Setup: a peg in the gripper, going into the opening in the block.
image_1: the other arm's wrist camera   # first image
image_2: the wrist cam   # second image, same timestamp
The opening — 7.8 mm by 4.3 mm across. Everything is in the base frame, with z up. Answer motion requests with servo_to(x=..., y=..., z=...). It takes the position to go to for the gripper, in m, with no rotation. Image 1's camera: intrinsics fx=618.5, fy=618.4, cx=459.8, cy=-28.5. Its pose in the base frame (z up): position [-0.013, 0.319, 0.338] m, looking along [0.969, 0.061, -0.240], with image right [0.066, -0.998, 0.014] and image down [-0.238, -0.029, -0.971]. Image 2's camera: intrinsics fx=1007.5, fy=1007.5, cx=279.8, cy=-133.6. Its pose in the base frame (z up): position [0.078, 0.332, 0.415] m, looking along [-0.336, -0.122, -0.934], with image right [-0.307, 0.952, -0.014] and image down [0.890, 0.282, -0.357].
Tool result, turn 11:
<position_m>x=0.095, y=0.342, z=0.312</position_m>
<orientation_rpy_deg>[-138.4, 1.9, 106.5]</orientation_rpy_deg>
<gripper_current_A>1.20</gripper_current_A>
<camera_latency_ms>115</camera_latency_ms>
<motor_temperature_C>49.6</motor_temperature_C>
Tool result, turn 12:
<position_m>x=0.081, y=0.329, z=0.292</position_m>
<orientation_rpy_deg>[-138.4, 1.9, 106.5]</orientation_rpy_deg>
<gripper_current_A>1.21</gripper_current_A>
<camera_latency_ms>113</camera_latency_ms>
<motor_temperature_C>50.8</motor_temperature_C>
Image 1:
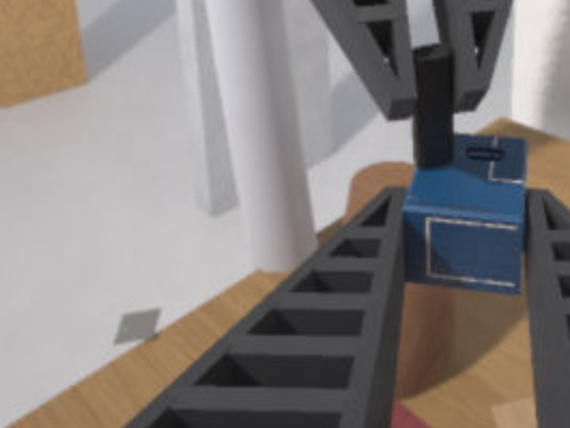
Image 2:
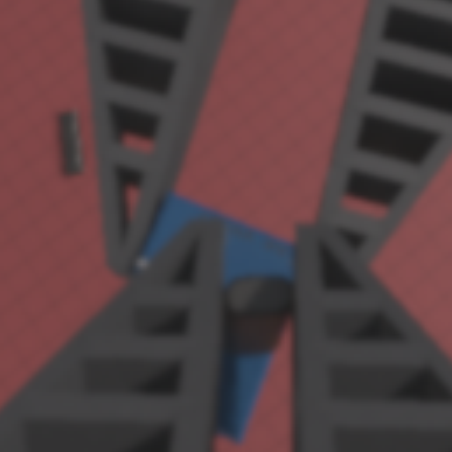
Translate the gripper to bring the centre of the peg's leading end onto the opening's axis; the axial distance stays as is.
servo_to(x=0.085, y=0.320, z=0.292)
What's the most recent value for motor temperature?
50.8 C
